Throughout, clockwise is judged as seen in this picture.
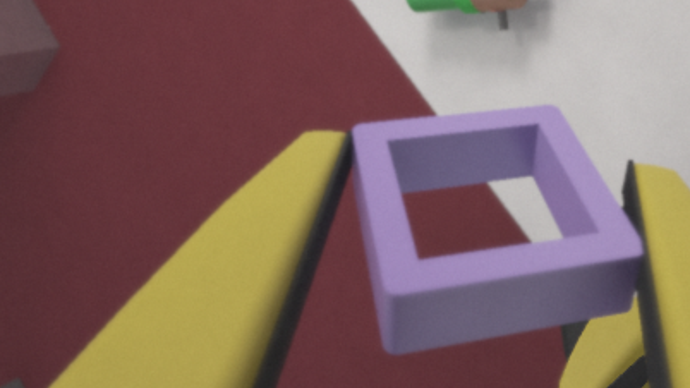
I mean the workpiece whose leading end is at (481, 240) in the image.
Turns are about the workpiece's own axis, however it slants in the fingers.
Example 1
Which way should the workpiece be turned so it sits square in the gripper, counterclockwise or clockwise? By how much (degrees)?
clockwise, 19.4°
